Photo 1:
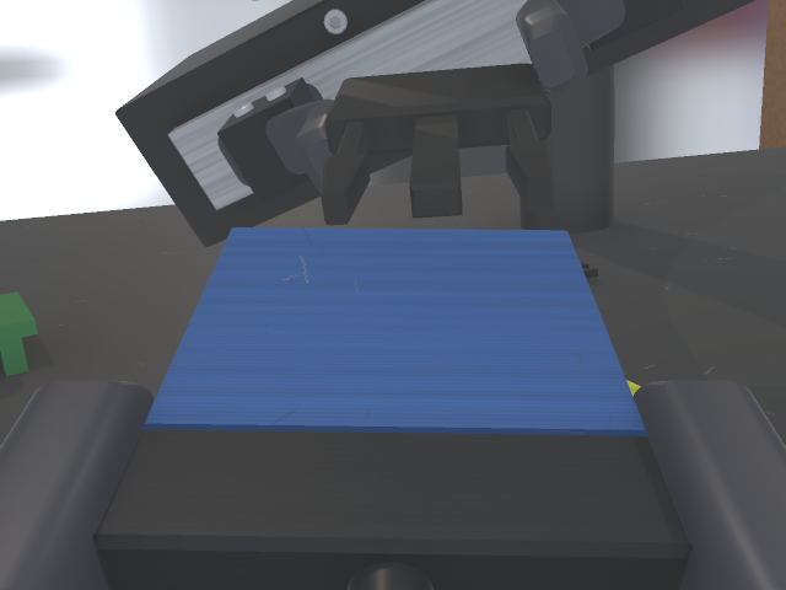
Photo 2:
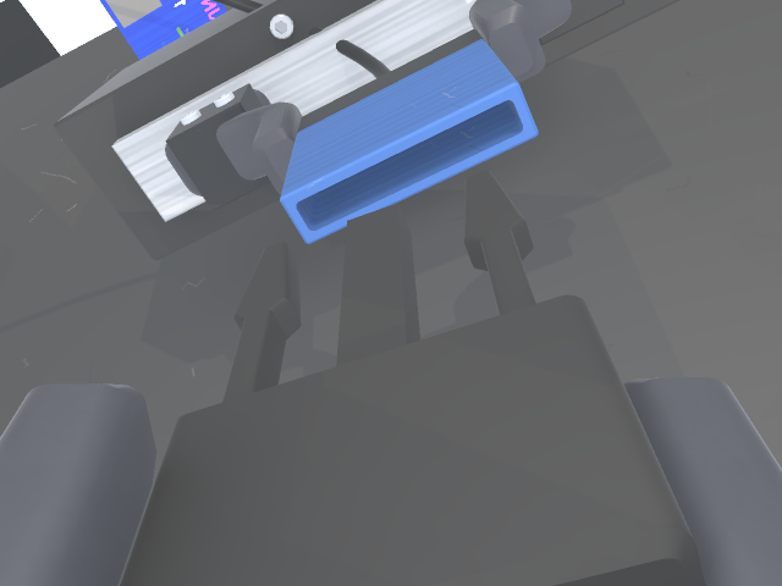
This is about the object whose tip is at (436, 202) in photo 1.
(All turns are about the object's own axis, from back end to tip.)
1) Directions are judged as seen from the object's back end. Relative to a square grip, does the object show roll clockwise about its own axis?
No

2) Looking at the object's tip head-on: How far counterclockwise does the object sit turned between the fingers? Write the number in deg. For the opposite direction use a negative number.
-20.7
